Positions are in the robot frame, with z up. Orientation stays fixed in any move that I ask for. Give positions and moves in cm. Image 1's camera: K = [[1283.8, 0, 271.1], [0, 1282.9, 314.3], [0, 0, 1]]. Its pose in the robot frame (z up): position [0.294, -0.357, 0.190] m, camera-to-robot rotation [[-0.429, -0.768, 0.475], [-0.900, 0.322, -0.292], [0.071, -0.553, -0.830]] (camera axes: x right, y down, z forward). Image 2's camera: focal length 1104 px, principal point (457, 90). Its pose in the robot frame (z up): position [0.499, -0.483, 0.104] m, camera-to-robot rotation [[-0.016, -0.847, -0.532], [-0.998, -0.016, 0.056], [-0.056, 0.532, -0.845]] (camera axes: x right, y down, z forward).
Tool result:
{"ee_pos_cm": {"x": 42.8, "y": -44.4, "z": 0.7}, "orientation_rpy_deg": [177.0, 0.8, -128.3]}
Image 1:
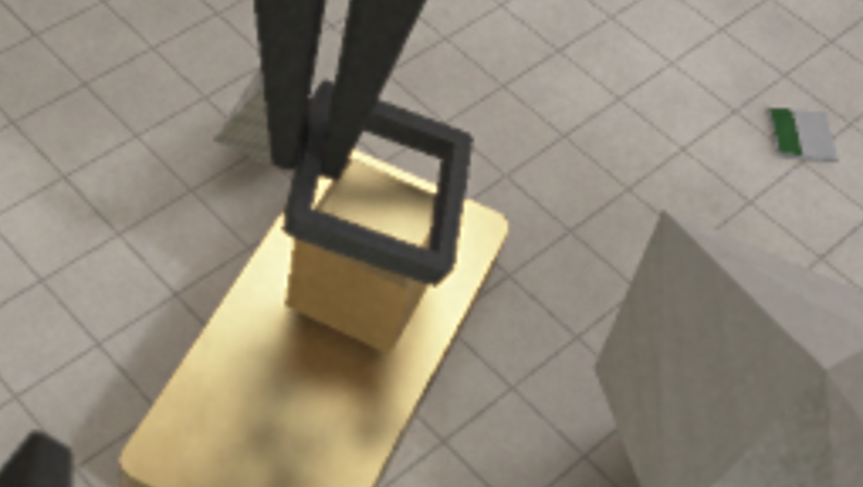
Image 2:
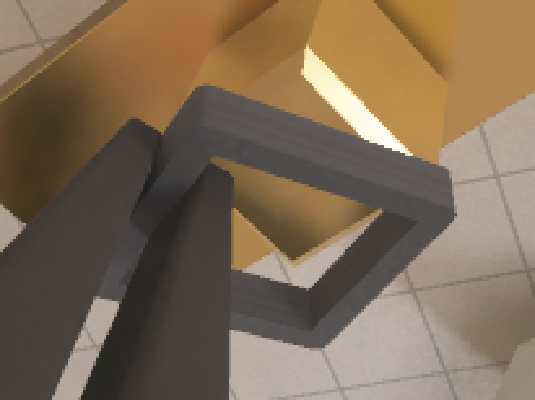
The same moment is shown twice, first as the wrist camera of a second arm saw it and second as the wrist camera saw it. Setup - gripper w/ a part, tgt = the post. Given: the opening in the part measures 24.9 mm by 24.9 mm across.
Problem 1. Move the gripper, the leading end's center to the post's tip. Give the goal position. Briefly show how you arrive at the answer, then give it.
Now at {"x": 42.8, "y": -44.4, "z": 0.7}
Move by {"x": 0.0, "y": -0.2, "z": -0.8}
x: 42.8 + 0.0 = 42.8
y: -44.4 - 0.2 = -44.6
z: 0.7 - 0.8 = -0.1
So: {"x": 42.8, "y": -44.6, "z": -0.1}
